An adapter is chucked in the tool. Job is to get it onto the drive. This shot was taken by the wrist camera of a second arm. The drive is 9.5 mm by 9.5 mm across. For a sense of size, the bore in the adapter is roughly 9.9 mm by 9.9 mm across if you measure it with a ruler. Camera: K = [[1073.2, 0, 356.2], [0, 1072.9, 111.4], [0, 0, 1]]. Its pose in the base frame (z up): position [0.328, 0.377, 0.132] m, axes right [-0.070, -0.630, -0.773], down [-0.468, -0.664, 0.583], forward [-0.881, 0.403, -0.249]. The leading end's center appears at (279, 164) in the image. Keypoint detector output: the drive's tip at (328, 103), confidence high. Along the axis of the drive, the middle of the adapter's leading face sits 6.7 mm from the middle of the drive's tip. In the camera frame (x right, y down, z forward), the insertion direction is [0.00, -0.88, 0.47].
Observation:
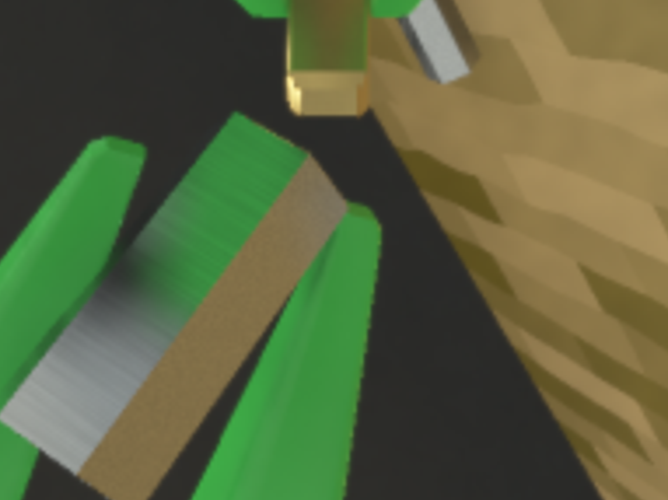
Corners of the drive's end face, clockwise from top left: (293, 86), (362, 86), (362, 118), (296, 118)
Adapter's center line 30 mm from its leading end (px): (117, 383)
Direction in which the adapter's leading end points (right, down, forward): [0.54, -0.74, 0.40]
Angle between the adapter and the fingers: 42°
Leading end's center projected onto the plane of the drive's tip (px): (281, 113)

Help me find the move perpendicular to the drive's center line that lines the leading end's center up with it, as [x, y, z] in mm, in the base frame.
[2.3, -3.7, -4.6]

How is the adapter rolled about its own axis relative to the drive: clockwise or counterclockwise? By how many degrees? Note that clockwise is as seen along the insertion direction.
Counterclockwise, 1°

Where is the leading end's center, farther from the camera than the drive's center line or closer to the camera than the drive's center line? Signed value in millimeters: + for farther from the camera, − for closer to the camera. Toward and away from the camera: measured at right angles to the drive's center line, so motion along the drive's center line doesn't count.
+3

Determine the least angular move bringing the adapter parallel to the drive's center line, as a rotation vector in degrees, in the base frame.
[32, -1, -2]
